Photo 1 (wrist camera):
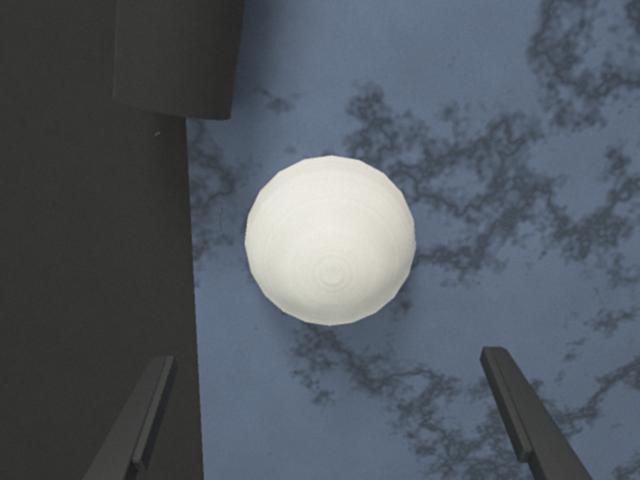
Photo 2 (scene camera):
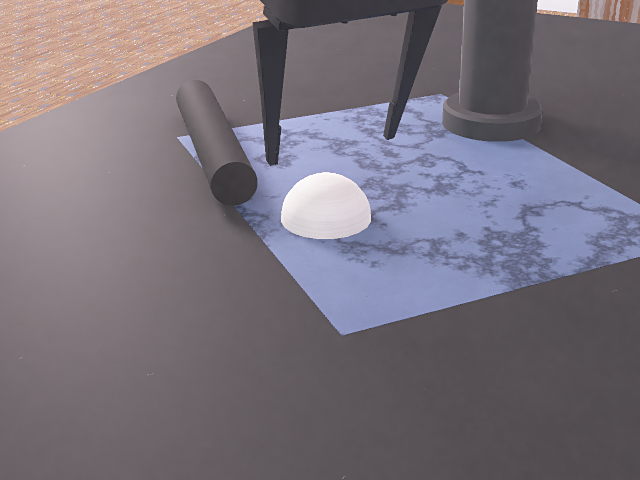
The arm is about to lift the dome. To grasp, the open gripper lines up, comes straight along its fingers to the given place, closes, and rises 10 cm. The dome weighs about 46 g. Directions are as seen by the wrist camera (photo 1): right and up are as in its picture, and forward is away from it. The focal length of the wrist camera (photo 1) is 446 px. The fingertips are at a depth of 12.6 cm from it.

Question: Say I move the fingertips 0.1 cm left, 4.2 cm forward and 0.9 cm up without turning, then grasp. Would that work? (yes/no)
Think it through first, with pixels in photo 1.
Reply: Open fingertips: (210, 308) and (438, 301)
Their height above the table: 1.7 cm
Way in: clear.
The fingers overlap it by 1.0 cm from their tips.
They meet a corner or a slope.
That's too steep for friction to hold.
Answer: no
